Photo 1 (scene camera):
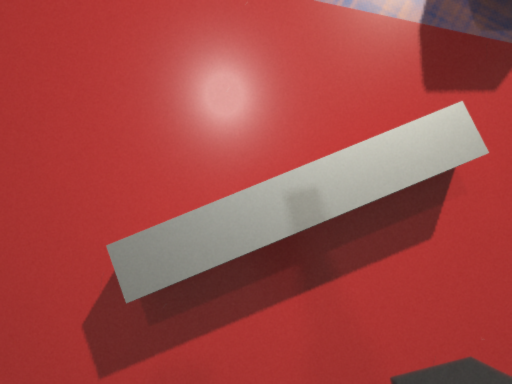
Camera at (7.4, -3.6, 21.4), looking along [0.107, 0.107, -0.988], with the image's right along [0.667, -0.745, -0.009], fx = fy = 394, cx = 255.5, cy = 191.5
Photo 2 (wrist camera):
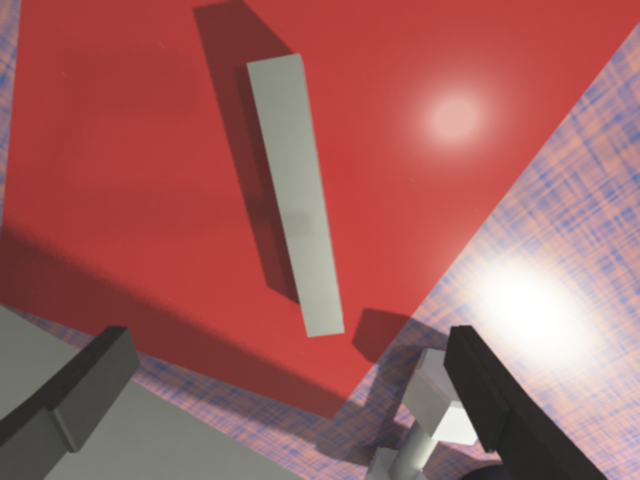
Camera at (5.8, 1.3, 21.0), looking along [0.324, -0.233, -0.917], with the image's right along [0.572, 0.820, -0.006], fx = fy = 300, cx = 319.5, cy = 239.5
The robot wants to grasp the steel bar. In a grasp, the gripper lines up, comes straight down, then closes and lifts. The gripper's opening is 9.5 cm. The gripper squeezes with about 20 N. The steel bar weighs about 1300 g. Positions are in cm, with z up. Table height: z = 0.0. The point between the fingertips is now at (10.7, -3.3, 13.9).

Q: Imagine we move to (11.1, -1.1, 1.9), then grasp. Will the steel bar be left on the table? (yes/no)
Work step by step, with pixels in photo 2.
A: Open fingertips: (267, 204) and (410, 203)
Their height above the table: 1.9 cm
Way in: clear.
The fingers overlap it by 1.3 cm from their tips.
Width at the pads: 2.7 cm
Once gripped, the pads press on it head-on.
Weight: about 1300 g
Center of mass: (305, 214), 0.8 cm horizontally from the middle of where it's gripped
The pads can hold that.
Answer: no

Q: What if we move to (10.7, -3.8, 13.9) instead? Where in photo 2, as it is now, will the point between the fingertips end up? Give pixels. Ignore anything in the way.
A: (277, 352)

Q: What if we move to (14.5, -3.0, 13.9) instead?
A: (365, 413)

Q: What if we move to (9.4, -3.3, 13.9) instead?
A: (264, 317)

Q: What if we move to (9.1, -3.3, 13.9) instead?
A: (257, 311)

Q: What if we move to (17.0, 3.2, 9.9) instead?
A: (501, 307)

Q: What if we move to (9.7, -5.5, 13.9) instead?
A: (215, 358)

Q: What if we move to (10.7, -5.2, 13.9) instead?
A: (243, 371)

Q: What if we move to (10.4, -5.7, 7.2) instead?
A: (262, 269)
